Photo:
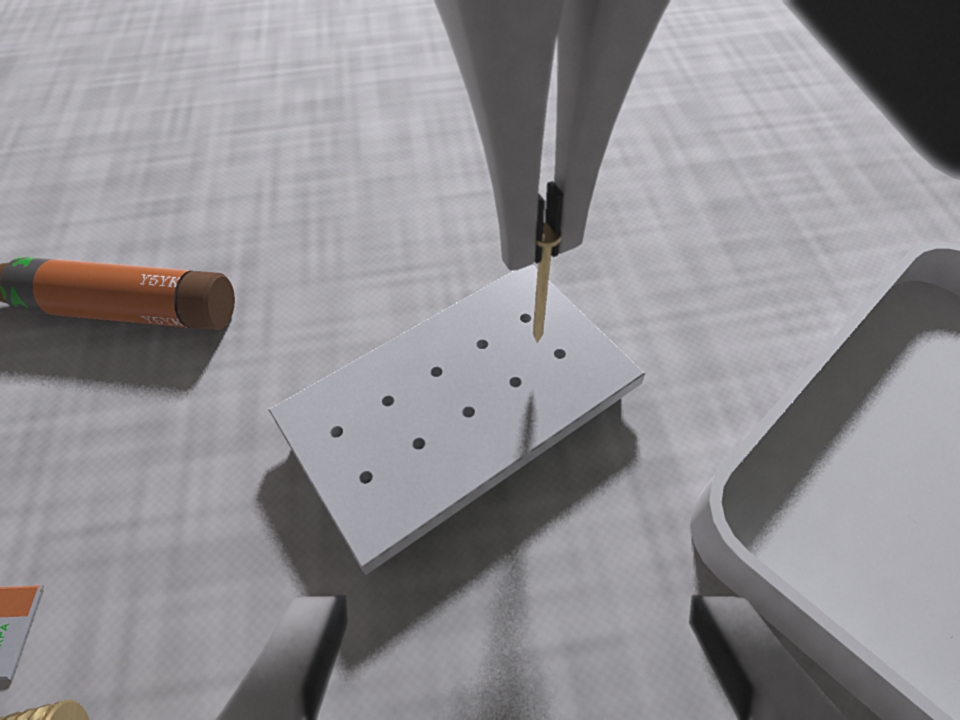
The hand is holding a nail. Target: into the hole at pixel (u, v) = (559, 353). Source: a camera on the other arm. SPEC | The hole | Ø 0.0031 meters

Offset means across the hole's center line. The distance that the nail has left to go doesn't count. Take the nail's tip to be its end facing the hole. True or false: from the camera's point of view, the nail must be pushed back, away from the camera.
True
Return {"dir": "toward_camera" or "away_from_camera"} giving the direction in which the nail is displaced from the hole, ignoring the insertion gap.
{"dir": "toward_camera"}
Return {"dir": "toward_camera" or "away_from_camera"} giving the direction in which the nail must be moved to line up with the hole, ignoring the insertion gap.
{"dir": "away_from_camera"}
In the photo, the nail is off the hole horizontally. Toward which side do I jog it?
The right side
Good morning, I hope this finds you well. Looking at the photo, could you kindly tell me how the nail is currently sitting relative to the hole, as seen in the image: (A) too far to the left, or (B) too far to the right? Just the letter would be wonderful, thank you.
A
